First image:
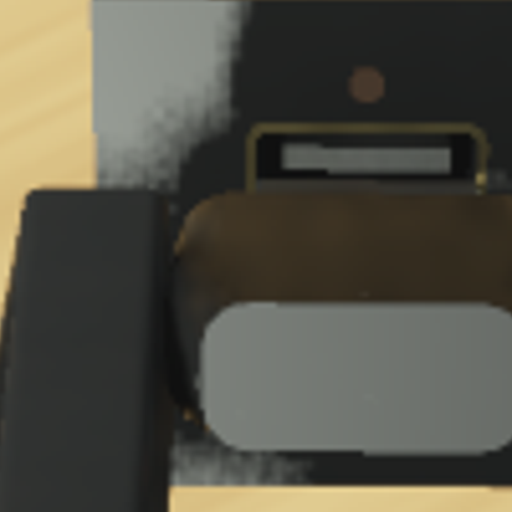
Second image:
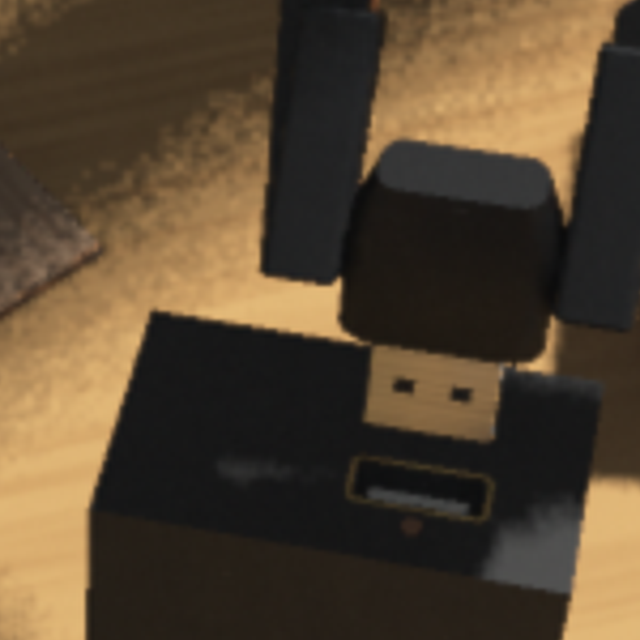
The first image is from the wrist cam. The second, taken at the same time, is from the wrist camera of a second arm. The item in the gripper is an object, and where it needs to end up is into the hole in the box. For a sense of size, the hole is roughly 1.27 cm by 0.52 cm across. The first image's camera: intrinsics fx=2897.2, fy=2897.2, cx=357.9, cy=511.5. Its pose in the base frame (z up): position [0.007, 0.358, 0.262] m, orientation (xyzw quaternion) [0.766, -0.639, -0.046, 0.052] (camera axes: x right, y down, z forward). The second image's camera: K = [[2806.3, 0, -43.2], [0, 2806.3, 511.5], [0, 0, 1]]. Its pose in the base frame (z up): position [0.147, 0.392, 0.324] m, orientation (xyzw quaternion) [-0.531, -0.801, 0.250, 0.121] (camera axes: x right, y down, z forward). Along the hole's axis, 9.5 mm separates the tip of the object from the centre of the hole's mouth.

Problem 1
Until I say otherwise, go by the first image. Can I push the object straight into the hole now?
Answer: Yes. It's lined up and straight, so push it straight in.
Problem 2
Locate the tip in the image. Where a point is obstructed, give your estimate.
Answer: (366, 219)
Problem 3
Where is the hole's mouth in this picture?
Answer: (366, 177)
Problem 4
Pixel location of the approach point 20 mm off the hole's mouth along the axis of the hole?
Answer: (365, 265)
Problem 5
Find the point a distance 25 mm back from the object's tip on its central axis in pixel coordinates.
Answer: (365, 349)
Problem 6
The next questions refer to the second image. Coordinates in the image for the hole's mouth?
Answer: (419, 488)
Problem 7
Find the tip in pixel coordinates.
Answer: (429, 417)
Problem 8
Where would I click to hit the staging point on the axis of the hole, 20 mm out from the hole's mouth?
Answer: (441, 337)
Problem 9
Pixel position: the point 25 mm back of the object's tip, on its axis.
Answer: (458, 214)
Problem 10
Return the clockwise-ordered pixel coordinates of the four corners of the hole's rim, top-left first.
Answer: (358, 458), (489, 480), (482, 519), (349, 496)
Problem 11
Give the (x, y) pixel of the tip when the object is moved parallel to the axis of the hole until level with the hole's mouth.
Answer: (420, 487)
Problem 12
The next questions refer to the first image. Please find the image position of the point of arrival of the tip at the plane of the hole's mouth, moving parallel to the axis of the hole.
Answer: (366, 180)
